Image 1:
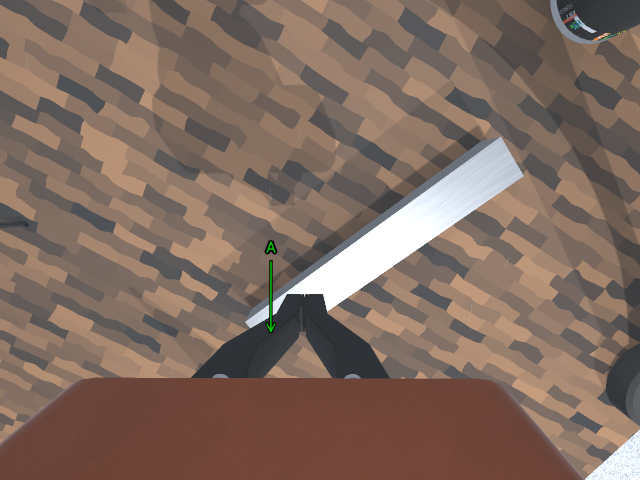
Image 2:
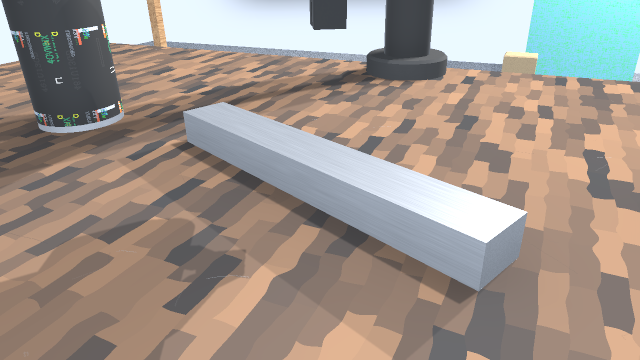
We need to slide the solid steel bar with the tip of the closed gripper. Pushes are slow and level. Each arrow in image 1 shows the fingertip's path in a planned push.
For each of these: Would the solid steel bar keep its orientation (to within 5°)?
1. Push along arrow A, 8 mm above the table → No
